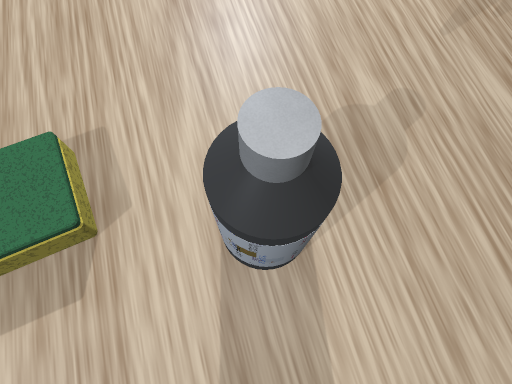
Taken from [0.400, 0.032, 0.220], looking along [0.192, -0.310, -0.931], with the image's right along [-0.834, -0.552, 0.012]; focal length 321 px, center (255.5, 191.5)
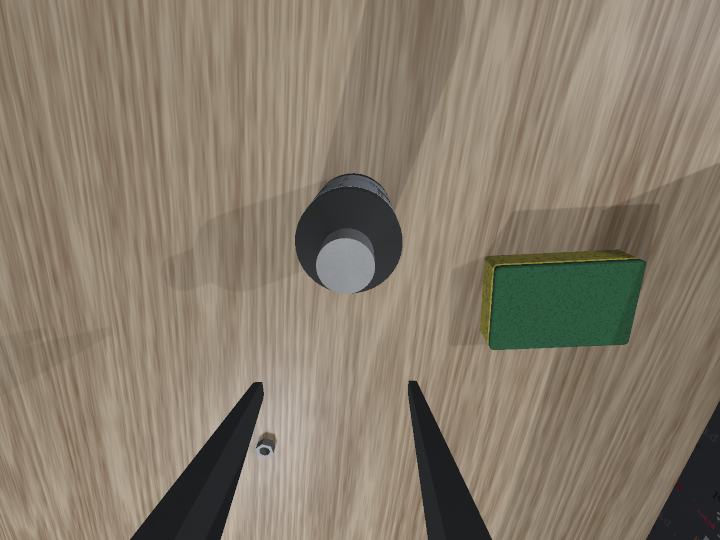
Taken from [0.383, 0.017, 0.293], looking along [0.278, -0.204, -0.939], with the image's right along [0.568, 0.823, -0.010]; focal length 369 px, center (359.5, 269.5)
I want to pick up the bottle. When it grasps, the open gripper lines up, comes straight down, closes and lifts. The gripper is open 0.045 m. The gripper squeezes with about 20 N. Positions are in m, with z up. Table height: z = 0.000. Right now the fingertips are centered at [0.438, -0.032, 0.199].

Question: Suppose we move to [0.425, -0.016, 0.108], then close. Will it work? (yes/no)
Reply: yes

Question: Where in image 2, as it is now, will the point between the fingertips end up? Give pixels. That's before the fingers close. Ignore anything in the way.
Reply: [357, 243]

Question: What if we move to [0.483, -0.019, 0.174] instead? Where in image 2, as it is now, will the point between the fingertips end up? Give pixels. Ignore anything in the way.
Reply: [429, 408]

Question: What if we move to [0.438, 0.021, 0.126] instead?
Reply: [439, 233]

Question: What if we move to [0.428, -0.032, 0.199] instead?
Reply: [315, 363]

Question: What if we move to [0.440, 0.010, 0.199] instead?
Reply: [455, 324]
